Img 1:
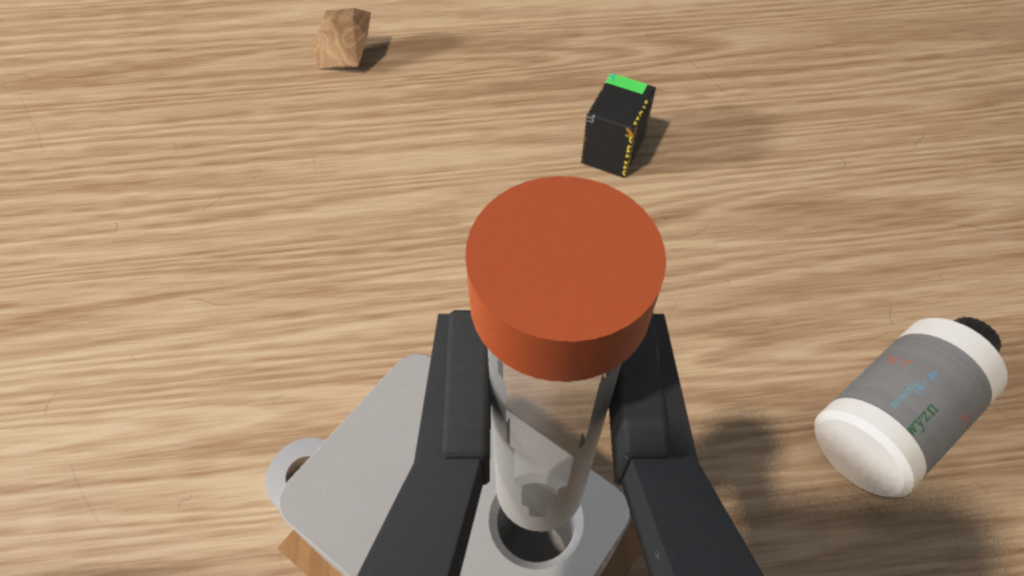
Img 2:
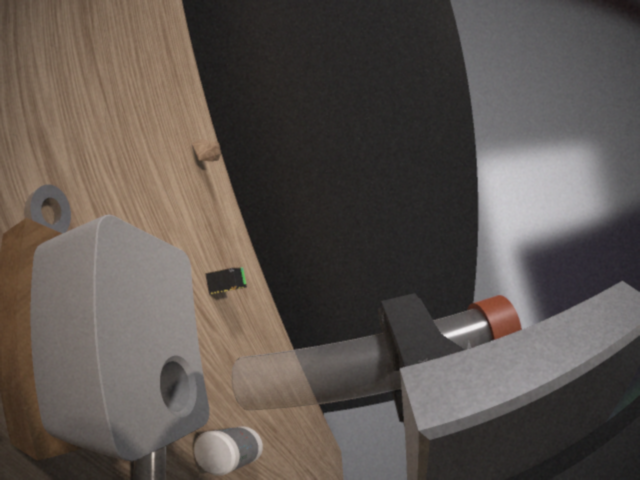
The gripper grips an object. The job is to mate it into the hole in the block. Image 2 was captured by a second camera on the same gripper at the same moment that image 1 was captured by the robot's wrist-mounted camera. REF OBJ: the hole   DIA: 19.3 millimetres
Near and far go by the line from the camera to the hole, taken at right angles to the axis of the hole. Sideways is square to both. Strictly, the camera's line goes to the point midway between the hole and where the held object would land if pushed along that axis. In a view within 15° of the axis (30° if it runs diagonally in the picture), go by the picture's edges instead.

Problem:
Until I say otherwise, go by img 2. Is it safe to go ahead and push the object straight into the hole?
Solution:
Yes. It's lined up and straight, so slide it straight in.
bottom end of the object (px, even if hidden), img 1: (539, 488)
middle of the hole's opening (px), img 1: (536, 519)
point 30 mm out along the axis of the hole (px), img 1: (540, 482)
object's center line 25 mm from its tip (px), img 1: (543, 448)
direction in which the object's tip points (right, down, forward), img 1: [0.00, 0.53, 0.85]
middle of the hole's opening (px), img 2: (179, 386)
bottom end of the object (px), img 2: (242, 383)
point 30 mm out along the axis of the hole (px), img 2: (254, 382)
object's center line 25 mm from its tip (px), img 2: (316, 375)
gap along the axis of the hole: 26 mm
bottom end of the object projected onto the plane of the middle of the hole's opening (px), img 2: (179, 386)
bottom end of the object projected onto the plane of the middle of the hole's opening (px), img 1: (536, 519)
